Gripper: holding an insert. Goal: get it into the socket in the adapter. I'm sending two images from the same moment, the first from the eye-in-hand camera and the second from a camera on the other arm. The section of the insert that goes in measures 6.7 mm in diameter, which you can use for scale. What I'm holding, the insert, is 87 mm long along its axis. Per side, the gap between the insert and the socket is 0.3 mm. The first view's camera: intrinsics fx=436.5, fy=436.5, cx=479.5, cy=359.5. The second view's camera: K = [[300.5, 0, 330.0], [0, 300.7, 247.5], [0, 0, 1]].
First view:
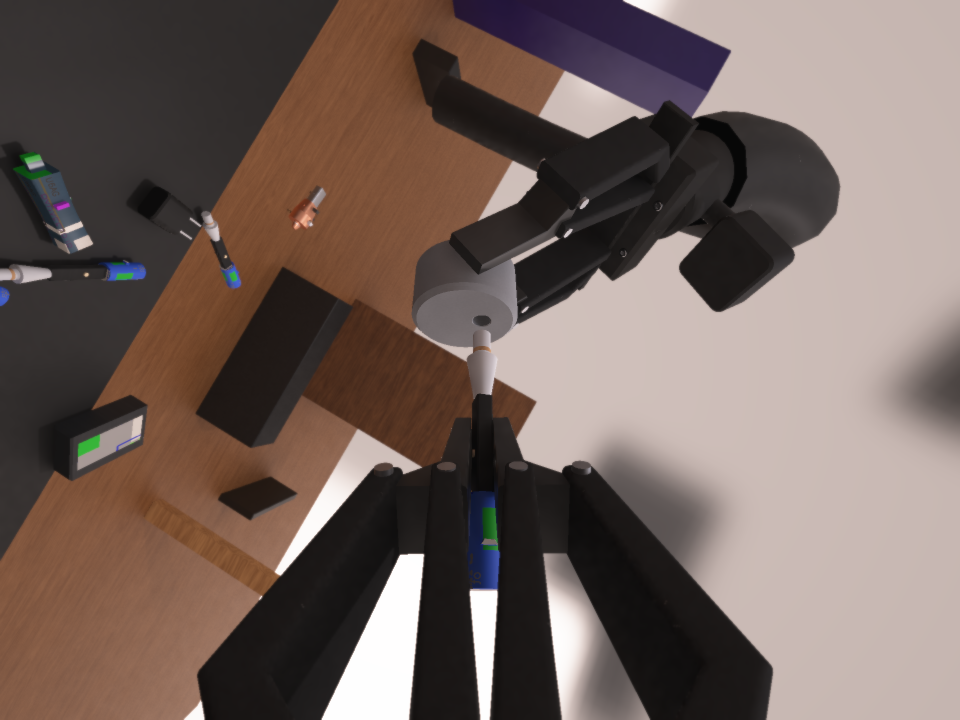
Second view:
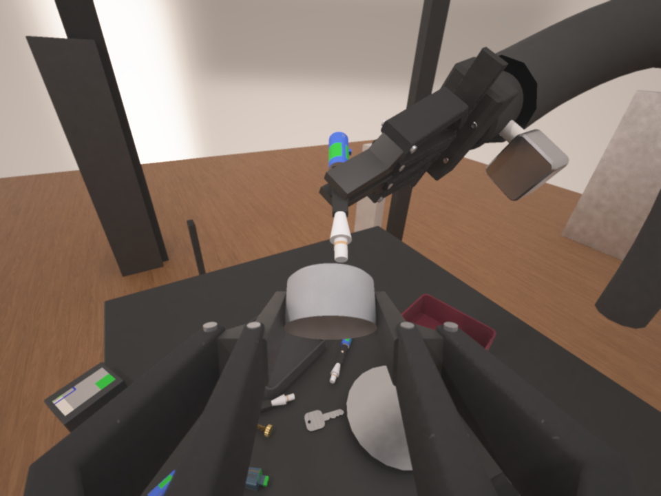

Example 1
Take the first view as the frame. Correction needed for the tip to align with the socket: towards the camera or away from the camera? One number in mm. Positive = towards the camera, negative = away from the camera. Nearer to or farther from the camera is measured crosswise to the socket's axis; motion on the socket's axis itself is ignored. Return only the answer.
-4

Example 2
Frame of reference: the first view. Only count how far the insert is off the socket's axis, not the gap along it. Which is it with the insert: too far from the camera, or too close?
Too close to the camera, 4 mm.

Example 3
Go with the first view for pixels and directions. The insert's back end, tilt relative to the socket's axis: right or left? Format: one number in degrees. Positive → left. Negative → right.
0

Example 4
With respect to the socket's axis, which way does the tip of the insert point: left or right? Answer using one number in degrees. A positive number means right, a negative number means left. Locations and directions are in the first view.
0
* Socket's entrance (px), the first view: (481, 321)
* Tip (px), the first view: (481, 334)
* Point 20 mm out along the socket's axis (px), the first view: (482, 363)
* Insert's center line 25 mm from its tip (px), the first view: (482, 392)
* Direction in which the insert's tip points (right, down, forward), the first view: [0.00, -0.86, 0.51]
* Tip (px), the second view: (341, 259)
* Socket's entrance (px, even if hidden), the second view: (334, 275)
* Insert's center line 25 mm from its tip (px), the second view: (340, 218)
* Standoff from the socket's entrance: 9 mm
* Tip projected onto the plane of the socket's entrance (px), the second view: (341, 276)
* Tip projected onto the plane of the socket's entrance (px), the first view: (481, 315)

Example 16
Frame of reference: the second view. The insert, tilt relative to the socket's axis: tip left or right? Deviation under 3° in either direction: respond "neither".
neither

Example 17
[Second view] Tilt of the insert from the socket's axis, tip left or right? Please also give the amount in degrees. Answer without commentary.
0°
